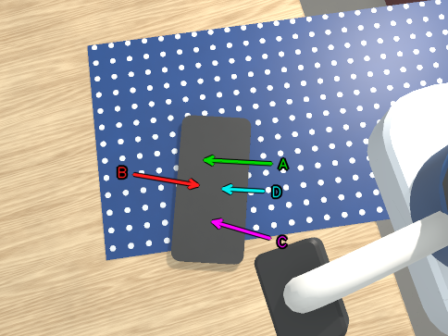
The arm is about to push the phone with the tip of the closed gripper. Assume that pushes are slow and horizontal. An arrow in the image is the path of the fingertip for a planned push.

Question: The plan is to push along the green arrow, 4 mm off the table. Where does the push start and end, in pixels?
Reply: From (270, 163) to (205, 160)

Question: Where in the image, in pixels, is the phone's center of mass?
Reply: (212, 188)

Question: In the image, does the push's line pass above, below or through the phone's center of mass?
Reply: Above it

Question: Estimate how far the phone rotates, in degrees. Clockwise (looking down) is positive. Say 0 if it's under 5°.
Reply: -30
